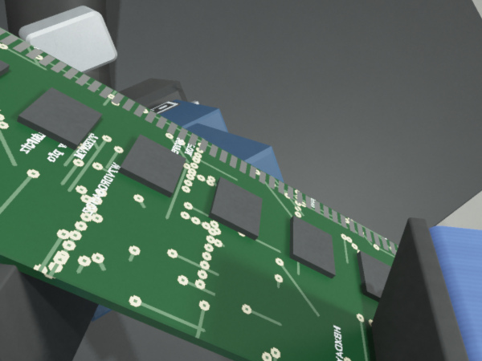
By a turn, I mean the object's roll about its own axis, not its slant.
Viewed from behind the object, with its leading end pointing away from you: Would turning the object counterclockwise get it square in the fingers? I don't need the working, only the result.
yes
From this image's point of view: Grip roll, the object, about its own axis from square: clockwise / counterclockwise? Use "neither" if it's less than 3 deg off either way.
clockwise
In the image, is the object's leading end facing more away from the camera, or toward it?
away
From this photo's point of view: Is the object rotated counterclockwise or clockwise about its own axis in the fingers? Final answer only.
clockwise
